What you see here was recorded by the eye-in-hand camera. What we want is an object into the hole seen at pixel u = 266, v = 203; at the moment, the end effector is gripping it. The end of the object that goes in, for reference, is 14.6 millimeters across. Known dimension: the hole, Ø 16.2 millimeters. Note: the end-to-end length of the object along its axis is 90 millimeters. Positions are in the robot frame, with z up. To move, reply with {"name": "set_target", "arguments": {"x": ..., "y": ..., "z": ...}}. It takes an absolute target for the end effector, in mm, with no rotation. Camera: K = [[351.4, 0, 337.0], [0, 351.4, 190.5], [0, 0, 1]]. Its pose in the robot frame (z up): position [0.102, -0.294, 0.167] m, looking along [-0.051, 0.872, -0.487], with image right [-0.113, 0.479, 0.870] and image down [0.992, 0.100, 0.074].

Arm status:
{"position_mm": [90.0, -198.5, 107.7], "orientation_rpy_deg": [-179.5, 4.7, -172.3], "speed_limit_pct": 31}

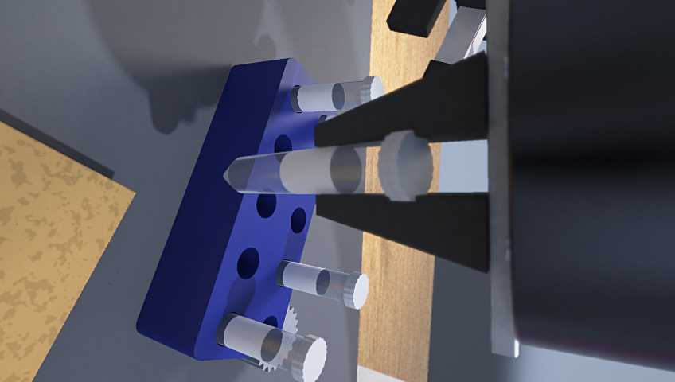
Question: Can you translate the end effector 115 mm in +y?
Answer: {"name": "set_target", "arguments": {"x": 90.0, "y": -83.5, "z": 107.7}}
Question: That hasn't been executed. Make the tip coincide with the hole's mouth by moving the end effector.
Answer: {"name": "set_target", "arguments": {"x": 99.9, "y": -159.0, "z": 97.6}}
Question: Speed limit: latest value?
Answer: 31%
